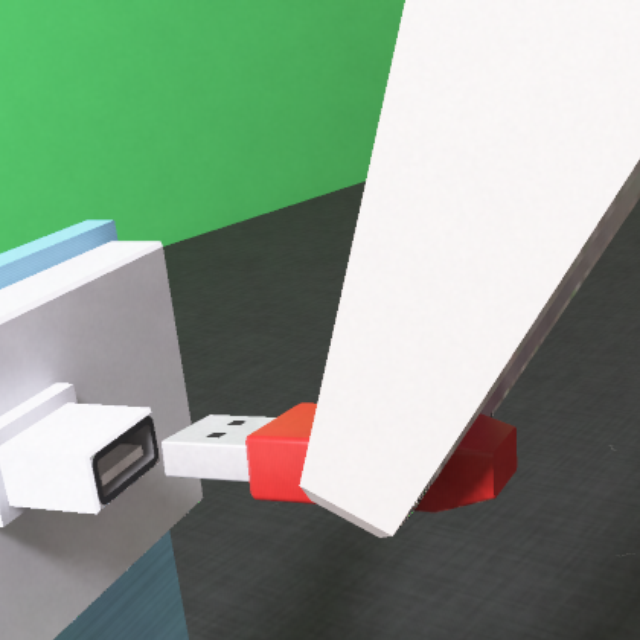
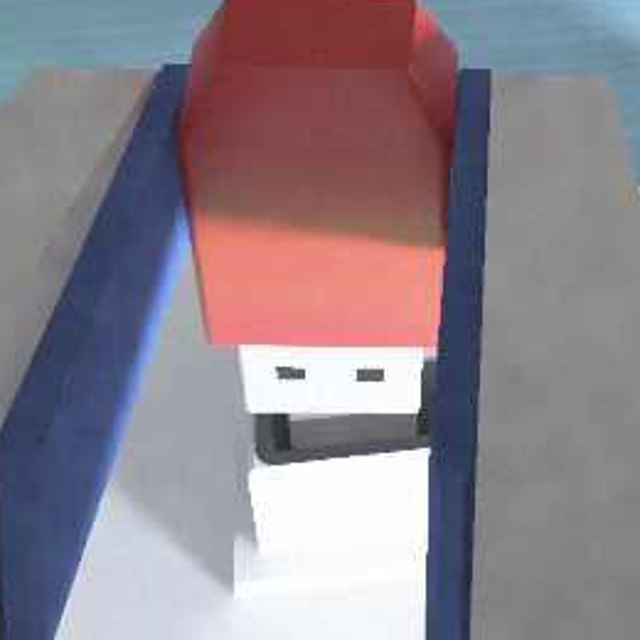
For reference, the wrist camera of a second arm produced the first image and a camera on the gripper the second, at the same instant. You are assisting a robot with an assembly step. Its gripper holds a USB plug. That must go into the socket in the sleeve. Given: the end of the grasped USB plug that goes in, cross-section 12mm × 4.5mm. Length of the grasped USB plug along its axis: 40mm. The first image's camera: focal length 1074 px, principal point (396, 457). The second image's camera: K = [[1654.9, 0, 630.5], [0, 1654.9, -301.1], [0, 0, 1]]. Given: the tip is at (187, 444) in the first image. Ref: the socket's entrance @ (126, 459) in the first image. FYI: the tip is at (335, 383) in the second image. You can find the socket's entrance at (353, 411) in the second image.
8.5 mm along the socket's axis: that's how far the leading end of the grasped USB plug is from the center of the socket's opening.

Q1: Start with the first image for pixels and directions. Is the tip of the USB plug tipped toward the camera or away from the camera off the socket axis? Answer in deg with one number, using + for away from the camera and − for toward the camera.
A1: 1

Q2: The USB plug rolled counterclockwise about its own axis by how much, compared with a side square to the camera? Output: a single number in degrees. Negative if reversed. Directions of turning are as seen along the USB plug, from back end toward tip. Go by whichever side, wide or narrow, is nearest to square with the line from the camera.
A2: 18

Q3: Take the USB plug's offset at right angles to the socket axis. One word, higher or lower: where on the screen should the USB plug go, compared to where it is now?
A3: lower

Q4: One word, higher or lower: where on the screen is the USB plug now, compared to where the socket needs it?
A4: higher

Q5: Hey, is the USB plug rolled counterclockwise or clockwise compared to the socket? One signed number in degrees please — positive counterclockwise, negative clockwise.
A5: -7
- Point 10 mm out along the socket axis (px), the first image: (197, 464)
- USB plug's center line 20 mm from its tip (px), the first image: (337, 452)
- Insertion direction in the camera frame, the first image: [-0.95, -0.07, 0.31]
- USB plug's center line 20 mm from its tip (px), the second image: (327, 229)
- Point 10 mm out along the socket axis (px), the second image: (348, 342)
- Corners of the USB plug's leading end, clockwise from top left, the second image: (254, 352), (422, 354), (418, 414), (245, 413)
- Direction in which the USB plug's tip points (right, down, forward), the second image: [-0.09, 0.76, 0.65]
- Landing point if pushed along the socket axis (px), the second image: (340, 441)
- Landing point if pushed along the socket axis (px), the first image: (128, 440)
